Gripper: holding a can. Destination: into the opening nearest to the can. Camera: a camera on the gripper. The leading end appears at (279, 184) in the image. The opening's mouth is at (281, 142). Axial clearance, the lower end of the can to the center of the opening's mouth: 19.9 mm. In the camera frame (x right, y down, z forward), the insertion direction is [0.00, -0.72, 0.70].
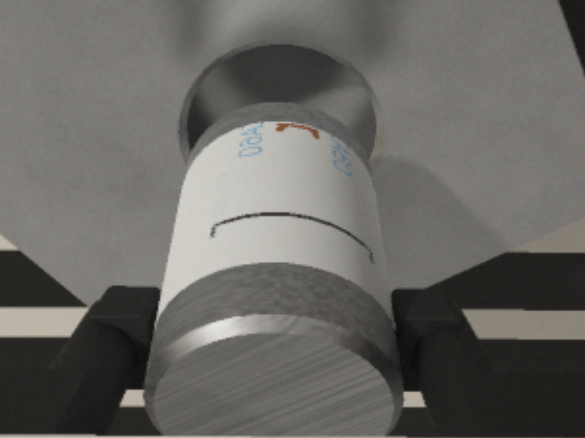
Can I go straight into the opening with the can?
Yes. It's lined up and straight, so slide it straight in.
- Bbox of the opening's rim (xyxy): [186, 47, 377, 219]
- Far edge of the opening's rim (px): (279, 219)
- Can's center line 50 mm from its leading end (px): (275, 329)
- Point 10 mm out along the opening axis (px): (281, 162)
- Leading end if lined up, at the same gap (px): (280, 184)
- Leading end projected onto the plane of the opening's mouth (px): (280, 142)
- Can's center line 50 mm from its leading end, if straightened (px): (275, 329)
